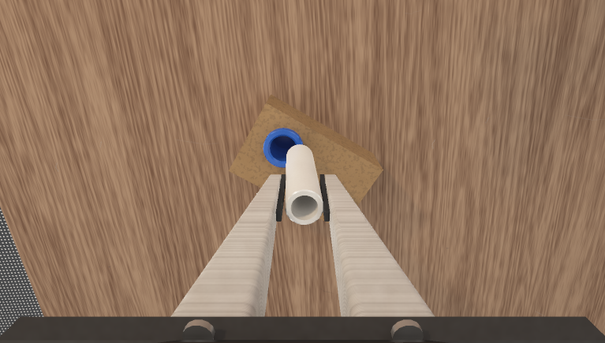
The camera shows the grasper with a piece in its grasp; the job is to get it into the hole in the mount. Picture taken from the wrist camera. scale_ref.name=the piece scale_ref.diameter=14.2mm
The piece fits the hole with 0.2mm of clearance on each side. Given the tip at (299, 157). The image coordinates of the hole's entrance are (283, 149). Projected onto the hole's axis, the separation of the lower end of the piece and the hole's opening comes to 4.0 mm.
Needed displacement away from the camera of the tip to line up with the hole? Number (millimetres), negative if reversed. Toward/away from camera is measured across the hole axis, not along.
-2

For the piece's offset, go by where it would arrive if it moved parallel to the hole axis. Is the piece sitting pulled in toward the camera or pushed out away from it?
Pushed out away from the camera, 2 mm.

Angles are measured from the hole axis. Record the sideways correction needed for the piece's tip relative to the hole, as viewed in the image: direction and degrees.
Right, 2°
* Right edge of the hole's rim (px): (296, 150)
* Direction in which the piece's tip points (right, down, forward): [-0.04, -0.31, 0.95]
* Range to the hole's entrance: 18.3 cm
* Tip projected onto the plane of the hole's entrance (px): (299, 154)
